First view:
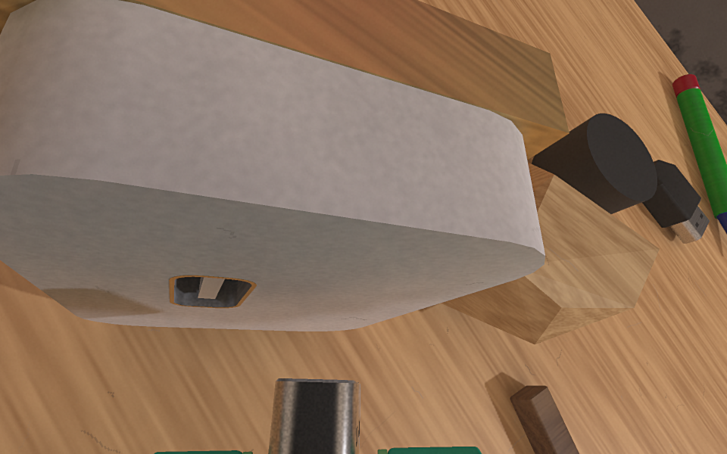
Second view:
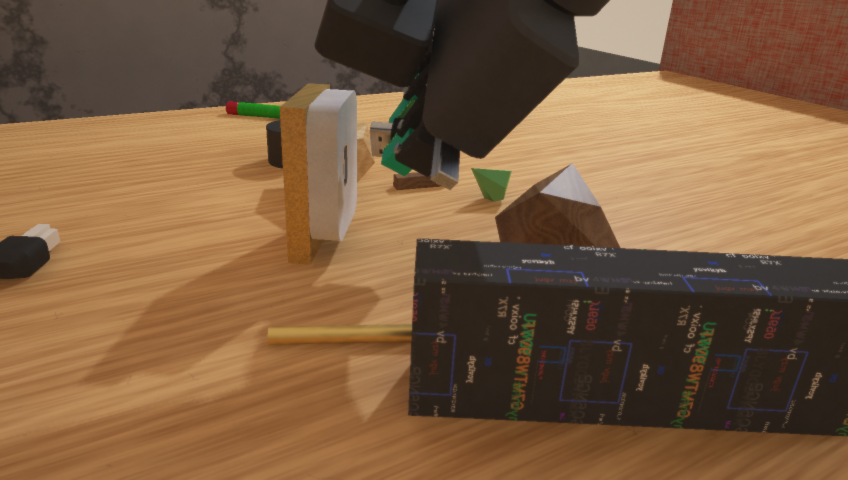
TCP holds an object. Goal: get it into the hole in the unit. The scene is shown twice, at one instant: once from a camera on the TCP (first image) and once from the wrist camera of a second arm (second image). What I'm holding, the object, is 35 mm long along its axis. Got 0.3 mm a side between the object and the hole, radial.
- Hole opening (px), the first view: (209, 294)
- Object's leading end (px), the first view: (324, 380)
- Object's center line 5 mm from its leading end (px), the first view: (321, 433)
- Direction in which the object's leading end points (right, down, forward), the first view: [0.02, -0.93, 0.37]
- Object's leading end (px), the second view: (372, 139)
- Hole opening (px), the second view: (345, 165)
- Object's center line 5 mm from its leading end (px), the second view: (382, 140)
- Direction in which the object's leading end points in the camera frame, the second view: [-0.99, -0.09, 0.08]
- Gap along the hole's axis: 10.4 mm
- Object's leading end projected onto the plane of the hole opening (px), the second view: (350, 137)
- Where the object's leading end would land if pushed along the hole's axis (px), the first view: (325, 285)
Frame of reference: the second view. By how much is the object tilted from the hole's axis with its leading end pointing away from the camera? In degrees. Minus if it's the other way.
2
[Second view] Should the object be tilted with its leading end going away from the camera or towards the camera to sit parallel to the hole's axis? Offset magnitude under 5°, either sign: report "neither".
neither
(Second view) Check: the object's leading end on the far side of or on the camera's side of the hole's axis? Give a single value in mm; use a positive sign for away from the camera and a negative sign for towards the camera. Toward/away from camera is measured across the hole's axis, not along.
8.5
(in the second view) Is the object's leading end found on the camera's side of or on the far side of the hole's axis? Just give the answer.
Far side
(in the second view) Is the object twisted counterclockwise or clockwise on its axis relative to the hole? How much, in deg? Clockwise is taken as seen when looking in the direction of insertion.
25° counterclockwise
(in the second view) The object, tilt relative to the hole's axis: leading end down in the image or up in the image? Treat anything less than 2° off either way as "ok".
ok
